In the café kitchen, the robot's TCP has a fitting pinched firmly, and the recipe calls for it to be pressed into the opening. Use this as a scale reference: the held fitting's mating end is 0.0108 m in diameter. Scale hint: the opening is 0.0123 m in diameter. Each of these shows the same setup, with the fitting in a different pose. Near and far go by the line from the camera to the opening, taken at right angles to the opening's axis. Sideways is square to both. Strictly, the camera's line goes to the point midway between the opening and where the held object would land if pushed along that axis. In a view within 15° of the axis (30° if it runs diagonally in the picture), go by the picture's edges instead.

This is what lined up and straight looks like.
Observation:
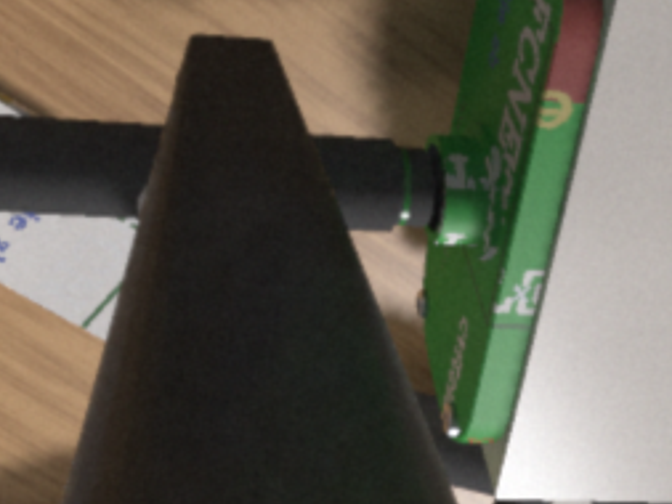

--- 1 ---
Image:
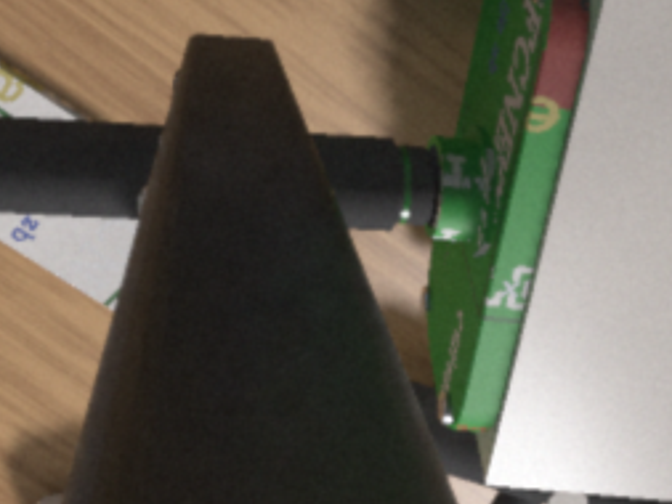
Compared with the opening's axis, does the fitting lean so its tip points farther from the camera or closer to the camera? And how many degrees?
Farther, 1°
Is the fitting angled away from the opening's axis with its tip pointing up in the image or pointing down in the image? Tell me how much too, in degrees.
Up, 3°
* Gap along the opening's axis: 3.2 mm

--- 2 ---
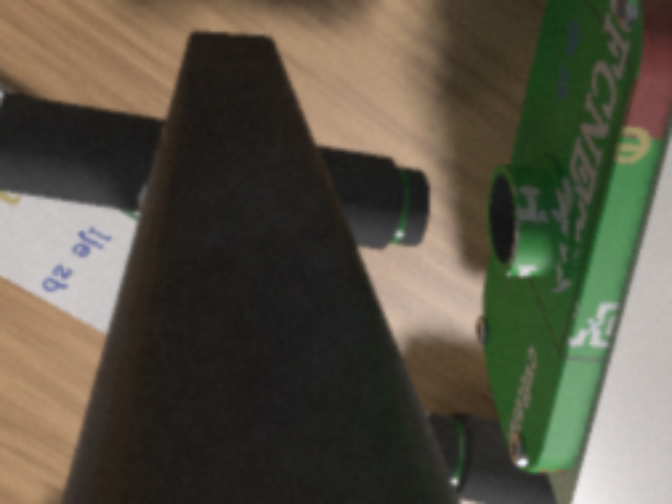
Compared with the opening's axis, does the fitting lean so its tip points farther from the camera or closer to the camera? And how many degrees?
Farther, 5°
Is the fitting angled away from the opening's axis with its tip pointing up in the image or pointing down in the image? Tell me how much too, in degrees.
Down, 5°
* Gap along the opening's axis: 12.4 mm

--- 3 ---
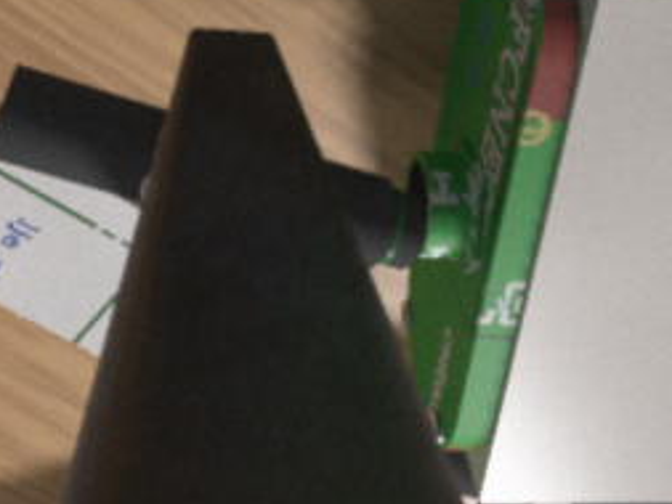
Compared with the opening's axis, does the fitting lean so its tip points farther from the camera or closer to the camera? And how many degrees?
Farther, 9°
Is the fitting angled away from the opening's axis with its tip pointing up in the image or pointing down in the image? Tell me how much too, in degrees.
Down, 13°
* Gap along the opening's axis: 1.5 mm

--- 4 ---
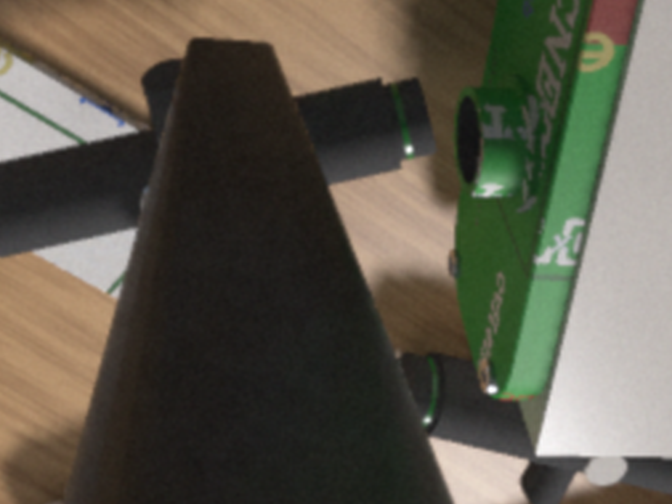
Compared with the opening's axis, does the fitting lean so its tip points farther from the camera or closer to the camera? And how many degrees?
Closer, 12°
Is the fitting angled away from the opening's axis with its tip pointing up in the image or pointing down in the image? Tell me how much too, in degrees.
Up, 14°
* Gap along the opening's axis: 6.5 mm

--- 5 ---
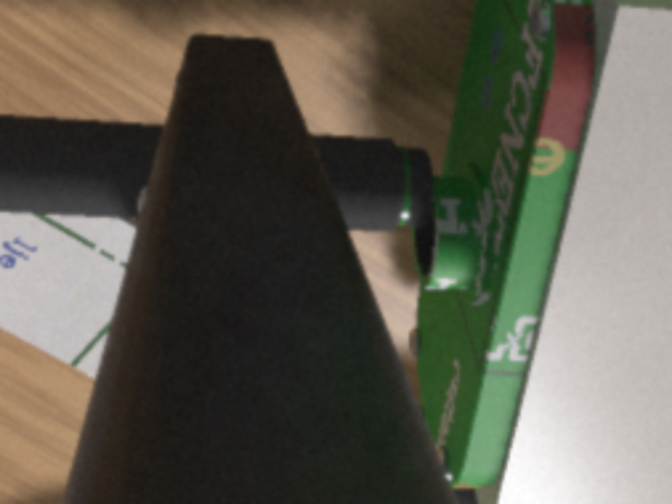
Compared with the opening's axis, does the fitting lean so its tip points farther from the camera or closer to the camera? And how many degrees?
0°
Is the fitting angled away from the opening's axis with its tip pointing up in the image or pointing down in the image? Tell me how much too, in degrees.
0°
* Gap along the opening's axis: 0.2 mm

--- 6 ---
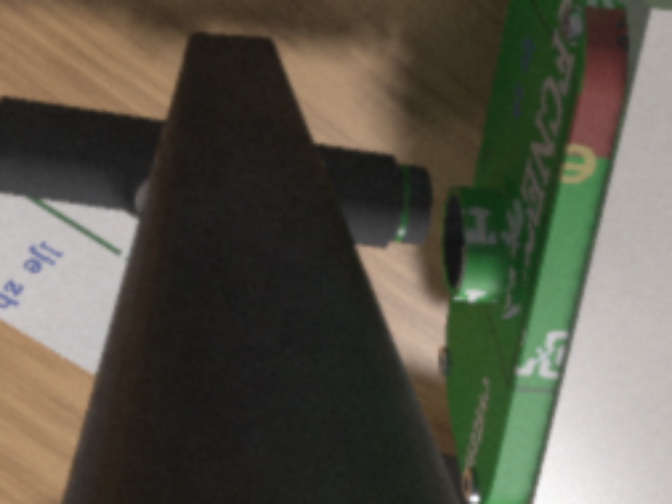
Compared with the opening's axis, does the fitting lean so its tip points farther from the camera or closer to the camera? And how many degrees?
Farther, 2°
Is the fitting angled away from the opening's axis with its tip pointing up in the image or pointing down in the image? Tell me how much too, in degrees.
Down, 3°
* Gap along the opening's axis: 4.2 mm

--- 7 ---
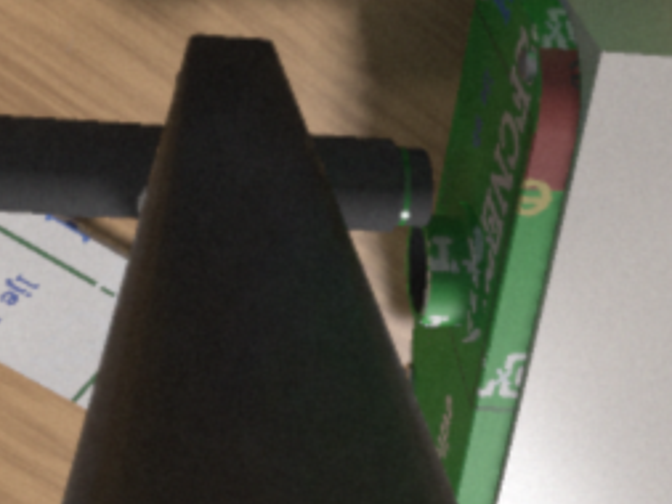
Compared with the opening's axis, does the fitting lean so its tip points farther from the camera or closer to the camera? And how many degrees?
0°
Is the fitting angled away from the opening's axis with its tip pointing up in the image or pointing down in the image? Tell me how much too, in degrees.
0°
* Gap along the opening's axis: 0.8 mm
